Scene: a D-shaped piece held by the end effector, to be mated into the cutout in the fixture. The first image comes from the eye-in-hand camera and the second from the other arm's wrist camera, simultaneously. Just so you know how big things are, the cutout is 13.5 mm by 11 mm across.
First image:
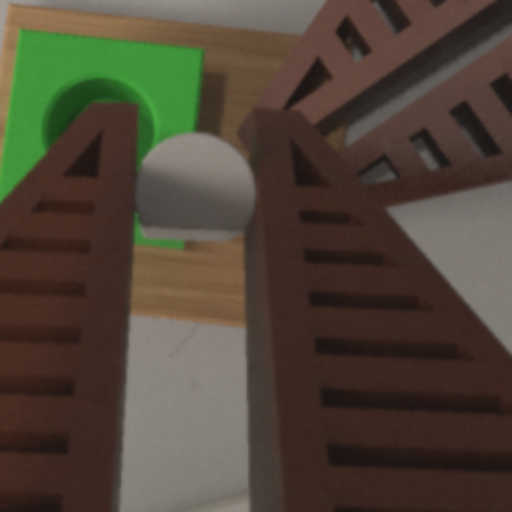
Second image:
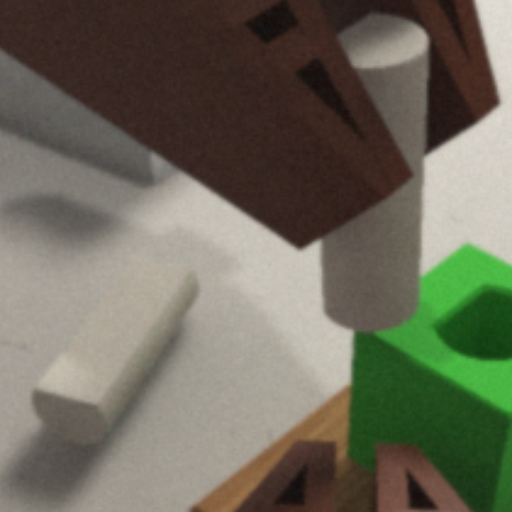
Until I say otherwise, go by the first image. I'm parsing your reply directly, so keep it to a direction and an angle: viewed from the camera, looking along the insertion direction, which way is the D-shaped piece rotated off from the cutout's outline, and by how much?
counterclockwise 4°
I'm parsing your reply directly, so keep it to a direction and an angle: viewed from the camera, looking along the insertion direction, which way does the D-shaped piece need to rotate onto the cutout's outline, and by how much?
clockwise 4°
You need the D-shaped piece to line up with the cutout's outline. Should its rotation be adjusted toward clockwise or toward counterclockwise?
It should be adjusted toward clockwise.
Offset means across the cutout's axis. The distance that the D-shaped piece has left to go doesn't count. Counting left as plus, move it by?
11 mm
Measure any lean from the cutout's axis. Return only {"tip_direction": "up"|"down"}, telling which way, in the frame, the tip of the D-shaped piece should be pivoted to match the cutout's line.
{"tip_direction": "down"}
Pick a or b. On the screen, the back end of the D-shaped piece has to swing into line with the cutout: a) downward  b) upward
b
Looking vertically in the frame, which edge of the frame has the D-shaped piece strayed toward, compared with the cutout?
The bottom edge
